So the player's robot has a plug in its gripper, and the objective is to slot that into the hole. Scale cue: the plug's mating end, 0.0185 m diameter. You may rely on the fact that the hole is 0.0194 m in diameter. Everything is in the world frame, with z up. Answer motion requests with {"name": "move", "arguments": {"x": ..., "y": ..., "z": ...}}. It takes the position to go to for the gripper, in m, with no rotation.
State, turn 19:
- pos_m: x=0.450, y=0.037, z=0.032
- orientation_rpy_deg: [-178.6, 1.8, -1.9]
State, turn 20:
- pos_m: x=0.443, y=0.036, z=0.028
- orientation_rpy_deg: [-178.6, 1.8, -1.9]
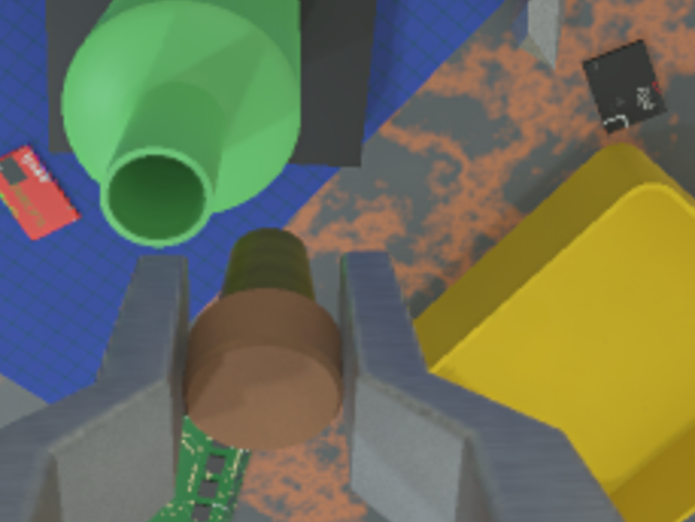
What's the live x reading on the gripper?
0.443

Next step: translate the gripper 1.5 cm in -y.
{"name": "move", "arguments": {"x": 0.443, "y": 0.021, "z": 0.028}}

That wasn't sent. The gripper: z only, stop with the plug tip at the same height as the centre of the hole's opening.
{"name": "move", "arguments": {"x": 0.443, "y": 0.036, "z": 0.019}}

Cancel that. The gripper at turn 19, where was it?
x=0.450, y=0.037, z=0.032
